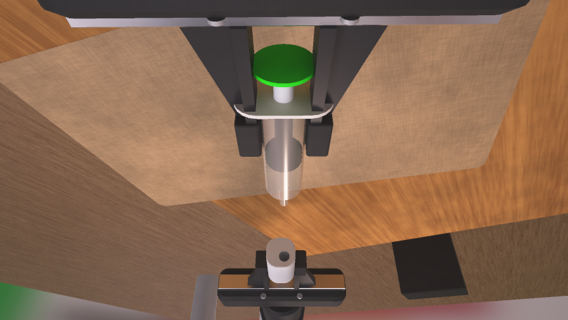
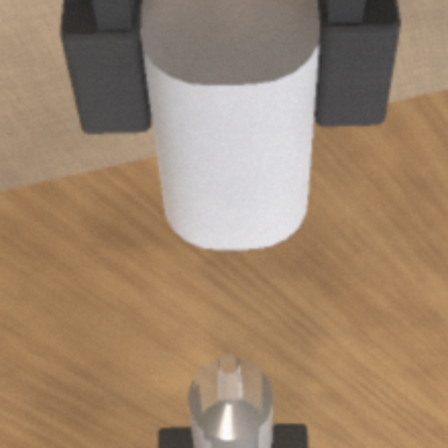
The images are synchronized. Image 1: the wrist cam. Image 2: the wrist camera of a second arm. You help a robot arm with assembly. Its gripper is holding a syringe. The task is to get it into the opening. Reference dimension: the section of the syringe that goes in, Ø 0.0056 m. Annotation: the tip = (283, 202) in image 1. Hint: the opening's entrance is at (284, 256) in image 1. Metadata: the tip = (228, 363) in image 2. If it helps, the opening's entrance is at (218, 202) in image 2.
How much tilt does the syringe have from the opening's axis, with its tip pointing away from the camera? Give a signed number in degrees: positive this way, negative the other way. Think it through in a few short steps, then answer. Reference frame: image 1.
If it were straight, the syringe would be seen about 29° from end-on
It's seen about 30° from end-on
Its tail end leans 30 - 29 = 1° away from the camera, so its tip points toward the camera
Answer: -1

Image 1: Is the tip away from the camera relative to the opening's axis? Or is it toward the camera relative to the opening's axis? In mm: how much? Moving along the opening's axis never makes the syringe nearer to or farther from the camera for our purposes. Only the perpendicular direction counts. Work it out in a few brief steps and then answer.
Image 1: tip at (283, 202), opening at (284, 256)
Image 2: tip at (228, 363), opening at (218, 202)
Let g be the gap along the axis, d the offset away from image 1's camera, and s the offset to the right in image 1
s ≈ -0.1 mm
In image 1 it looks 29.0 mm out along the axis: 0.35 g + 0.94 d = 29.0
In image 2 it looks 33.5 mm out along the axis: 0.55 g - 0.84 d - 0.03 s = 33.5
Solving: g = 68.9 mm, d = 5.2 mm
Answer: 5.2 mm away
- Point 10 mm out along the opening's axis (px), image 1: (284, 251)
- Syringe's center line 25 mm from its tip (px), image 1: (283, 177)
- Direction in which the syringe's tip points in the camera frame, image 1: [0.01, 0.63, 0.78]
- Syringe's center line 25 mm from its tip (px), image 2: (231, 408)
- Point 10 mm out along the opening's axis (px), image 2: (220, 237)
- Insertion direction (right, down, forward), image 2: [-0.02, -0.60, -0.80]
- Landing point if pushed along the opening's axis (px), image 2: (218, 173)
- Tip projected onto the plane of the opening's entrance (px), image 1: (284, 249)

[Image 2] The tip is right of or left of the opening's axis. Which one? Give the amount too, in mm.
0.3 mm right

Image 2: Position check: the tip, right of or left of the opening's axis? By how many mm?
0.3 mm right
